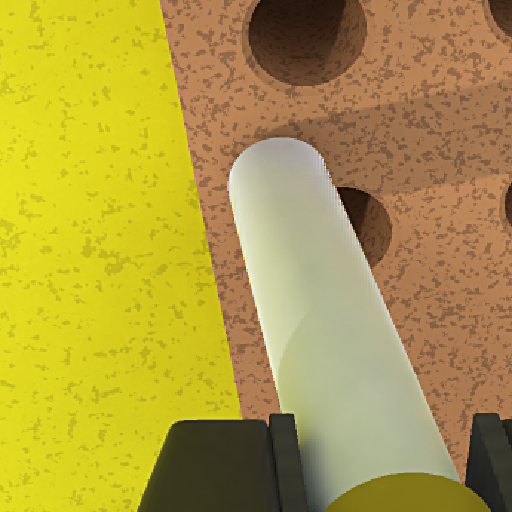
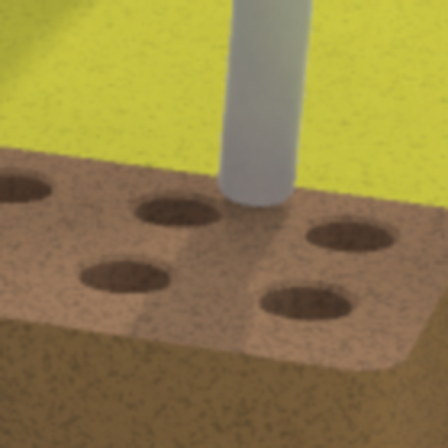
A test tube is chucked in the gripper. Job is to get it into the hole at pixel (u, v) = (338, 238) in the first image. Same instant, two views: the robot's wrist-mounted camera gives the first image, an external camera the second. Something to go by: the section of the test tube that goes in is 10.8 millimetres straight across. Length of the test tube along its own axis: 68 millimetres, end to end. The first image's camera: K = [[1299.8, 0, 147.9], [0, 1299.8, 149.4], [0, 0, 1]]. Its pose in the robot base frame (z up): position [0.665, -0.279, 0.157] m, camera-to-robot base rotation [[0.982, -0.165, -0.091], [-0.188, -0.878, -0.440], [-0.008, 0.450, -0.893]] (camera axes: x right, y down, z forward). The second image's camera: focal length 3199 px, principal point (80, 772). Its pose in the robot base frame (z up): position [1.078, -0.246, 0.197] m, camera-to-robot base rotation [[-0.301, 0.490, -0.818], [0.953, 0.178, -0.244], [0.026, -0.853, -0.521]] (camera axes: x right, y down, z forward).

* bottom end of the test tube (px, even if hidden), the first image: (277, 179)
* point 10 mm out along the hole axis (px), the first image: (349, 287)
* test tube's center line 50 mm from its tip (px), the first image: (373, 469)
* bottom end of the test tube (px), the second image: (255, 190)
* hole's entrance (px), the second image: (177, 208)
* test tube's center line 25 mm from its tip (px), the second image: (271, 21)
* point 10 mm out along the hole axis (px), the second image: (180, 140)
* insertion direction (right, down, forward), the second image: [-0.03, 0.85, 0.52]
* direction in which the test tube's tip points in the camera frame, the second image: [-0.05, 0.81, 0.58]
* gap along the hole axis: 0.002 m
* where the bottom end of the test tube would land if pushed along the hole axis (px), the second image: (254, 204)
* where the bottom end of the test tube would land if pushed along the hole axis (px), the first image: (275, 171)
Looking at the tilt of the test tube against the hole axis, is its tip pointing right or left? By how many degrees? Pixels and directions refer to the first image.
left, 4°
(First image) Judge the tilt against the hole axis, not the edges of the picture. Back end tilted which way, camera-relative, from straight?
Toward the camera.
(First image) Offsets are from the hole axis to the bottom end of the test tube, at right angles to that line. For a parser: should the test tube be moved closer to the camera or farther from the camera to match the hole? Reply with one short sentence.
It should be moved farther from the camera.
